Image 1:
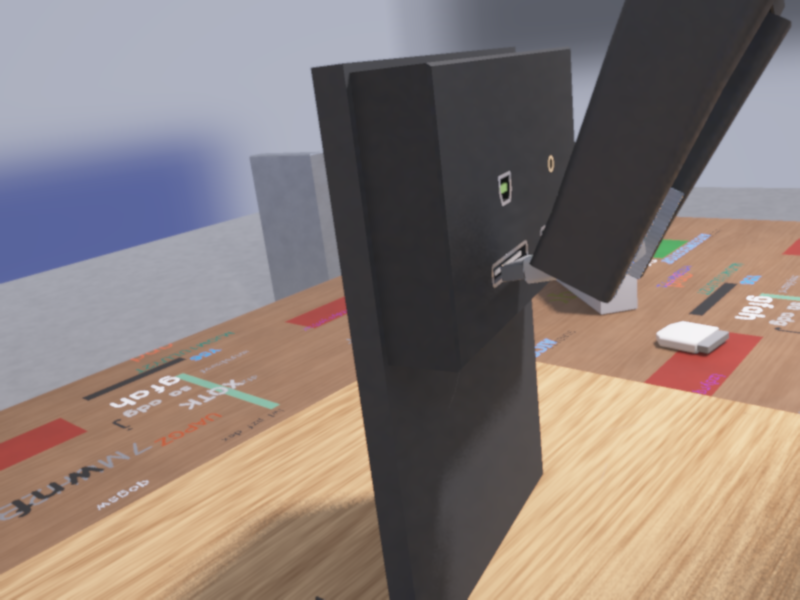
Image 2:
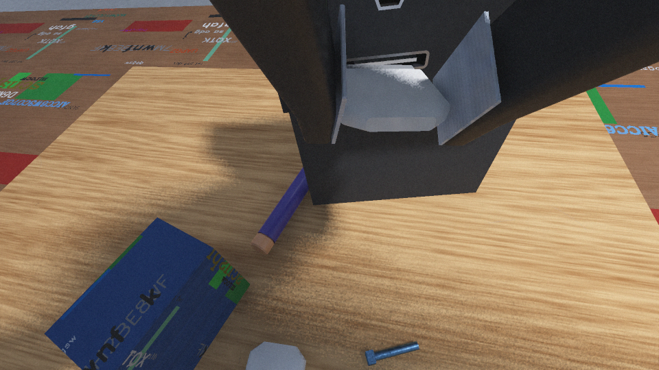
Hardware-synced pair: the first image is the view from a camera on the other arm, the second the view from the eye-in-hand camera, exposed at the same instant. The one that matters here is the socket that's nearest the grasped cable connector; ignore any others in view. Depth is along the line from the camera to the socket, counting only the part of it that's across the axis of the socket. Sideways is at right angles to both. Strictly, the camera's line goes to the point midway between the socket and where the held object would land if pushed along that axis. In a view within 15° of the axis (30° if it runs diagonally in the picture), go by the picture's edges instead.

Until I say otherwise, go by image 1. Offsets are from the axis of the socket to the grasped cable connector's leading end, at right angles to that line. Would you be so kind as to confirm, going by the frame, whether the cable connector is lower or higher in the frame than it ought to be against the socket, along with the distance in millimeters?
Lower, 2 mm
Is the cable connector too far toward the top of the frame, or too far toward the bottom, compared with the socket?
Too far toward the bottom
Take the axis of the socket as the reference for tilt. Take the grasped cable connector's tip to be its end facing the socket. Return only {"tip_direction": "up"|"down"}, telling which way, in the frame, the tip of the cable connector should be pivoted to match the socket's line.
{"tip_direction": "up"}
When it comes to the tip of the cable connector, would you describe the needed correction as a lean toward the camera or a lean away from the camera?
Away
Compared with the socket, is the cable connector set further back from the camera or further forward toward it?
Further forward
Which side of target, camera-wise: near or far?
Near.
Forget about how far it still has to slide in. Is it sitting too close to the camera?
Yes
